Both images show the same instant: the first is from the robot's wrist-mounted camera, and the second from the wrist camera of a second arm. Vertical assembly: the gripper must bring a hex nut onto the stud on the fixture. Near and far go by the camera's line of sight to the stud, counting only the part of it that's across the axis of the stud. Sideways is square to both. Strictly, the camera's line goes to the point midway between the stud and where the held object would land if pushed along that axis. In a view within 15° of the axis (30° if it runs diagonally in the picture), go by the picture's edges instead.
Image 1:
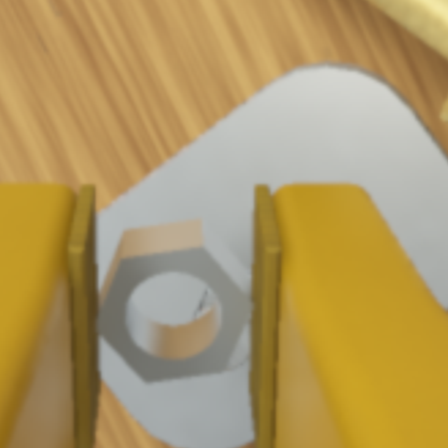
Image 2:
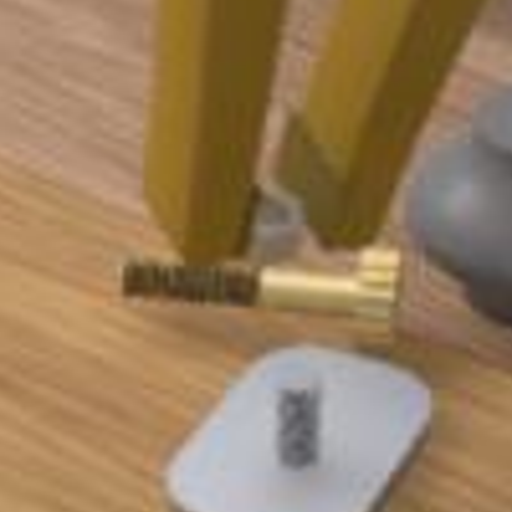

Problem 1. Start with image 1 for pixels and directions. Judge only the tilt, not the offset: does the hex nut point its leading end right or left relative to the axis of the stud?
left

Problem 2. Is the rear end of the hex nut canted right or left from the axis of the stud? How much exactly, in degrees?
right, 12°

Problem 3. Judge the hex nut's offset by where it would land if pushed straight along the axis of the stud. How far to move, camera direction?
10.4 mm away from the camera.

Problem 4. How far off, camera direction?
10.4 mm too close to the camera.

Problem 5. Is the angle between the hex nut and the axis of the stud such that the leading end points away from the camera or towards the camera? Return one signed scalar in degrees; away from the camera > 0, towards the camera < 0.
-4
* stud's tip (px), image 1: (219, 340)
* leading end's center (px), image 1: (173, 284)
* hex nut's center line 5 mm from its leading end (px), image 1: (173, 307)
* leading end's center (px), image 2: (255, 242)
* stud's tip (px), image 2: (298, 377)
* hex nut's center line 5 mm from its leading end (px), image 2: (262, 218)
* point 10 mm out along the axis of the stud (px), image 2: (298, 328)
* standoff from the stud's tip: 20.0 mm
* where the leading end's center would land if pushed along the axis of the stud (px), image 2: (256, 341)
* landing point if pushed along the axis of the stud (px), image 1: (204, 233)

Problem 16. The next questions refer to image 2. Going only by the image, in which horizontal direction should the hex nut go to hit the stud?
Rightward

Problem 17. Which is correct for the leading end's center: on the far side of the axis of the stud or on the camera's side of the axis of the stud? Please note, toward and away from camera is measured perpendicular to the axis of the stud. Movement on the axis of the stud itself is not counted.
far side
